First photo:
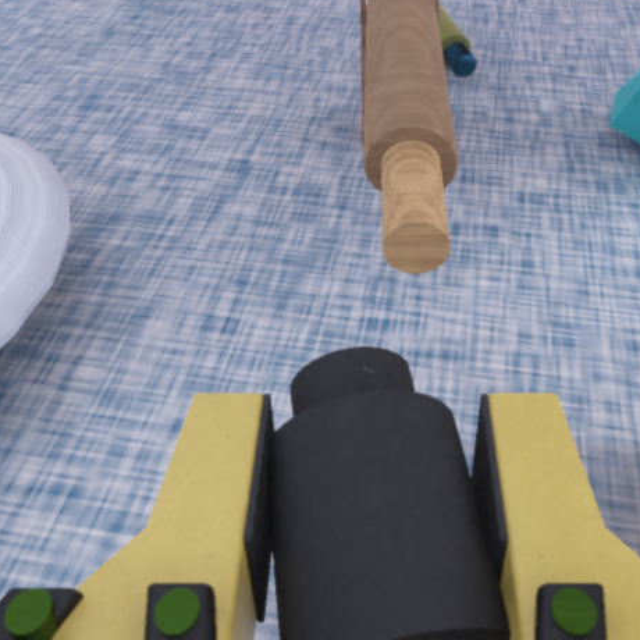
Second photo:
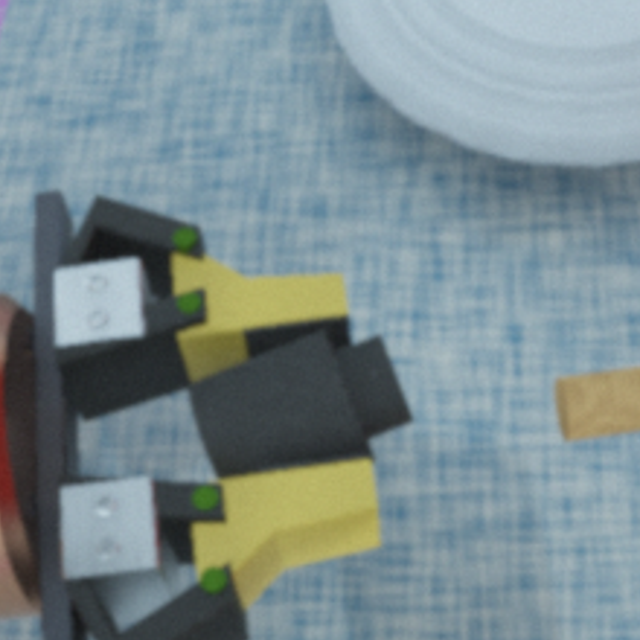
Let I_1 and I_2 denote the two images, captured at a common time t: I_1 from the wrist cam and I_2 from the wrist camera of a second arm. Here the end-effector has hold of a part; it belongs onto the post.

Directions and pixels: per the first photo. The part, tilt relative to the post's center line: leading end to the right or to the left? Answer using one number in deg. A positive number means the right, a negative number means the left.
-10
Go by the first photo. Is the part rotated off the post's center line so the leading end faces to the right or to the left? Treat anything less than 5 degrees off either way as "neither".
left
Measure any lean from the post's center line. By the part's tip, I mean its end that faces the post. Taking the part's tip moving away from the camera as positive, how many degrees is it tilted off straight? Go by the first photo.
-10°
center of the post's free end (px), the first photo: (416, 249)
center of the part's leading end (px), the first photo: (350, 379)
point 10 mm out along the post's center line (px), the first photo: (418, 289)
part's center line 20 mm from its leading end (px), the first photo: (374, 518)
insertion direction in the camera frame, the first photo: [0.00, -0.56, 0.83]
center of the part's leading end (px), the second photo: (397, 377)
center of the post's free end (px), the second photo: (561, 409)
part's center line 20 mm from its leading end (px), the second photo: (298, 416)
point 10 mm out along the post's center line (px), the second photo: (508, 416)
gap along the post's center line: 29.2 mm
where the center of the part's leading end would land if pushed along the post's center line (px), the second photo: (550, 357)
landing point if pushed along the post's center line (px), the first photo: (354, 246)
